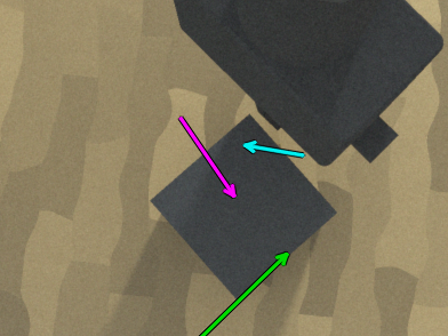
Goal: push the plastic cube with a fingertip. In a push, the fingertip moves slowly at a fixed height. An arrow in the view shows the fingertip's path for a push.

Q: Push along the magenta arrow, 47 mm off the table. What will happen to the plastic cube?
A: It slides along with almost no turn.
